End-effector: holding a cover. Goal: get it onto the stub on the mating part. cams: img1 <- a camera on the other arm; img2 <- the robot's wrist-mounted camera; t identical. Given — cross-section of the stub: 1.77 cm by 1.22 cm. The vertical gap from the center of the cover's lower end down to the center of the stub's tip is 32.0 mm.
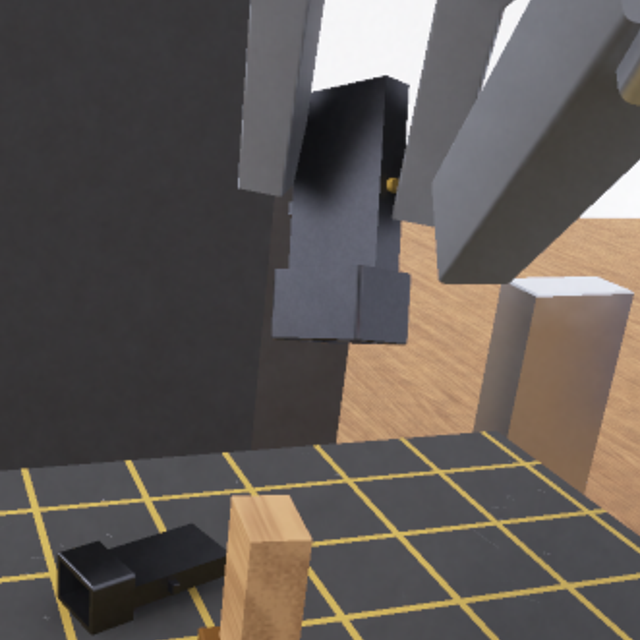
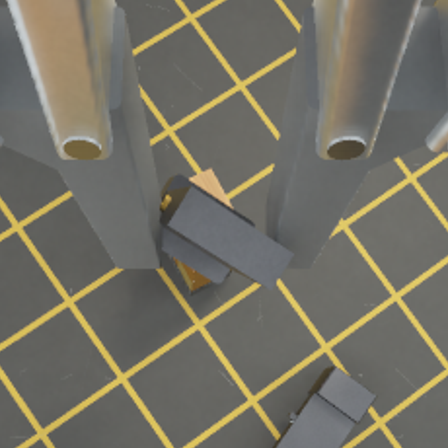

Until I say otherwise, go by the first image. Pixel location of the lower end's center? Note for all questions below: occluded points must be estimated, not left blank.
[338, 341]
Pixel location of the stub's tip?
[270, 517]
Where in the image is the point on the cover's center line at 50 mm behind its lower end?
[352, 94]
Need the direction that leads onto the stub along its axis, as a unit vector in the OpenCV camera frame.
[-0.06, 0.92, 0.38]
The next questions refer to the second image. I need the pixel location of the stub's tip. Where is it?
[207, 199]
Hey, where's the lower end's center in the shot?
[190, 227]
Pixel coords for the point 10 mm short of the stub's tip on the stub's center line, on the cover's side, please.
[209, 188]
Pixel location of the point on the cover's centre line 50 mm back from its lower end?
[231, 239]
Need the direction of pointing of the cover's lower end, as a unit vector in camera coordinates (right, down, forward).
[-0.18, -0.22, 0.96]
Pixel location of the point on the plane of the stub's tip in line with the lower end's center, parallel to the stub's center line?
[187, 258]
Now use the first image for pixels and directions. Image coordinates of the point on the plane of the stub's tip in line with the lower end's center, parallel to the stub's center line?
[320, 481]
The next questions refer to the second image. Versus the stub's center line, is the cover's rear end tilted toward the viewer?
yes
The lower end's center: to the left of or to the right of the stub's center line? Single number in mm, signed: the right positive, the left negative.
-3.6
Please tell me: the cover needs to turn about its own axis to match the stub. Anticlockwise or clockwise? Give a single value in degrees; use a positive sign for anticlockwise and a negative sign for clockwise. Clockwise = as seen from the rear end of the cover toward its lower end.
-32
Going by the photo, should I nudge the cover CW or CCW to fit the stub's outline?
Nudge it 32° CW.
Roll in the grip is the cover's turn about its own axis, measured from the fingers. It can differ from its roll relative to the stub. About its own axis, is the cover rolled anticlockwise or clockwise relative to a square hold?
clockwise
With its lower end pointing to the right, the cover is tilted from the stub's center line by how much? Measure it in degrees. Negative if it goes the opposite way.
-9
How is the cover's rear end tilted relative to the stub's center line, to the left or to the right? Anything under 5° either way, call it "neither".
right
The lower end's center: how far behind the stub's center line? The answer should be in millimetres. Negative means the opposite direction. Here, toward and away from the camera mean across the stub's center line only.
-20.1
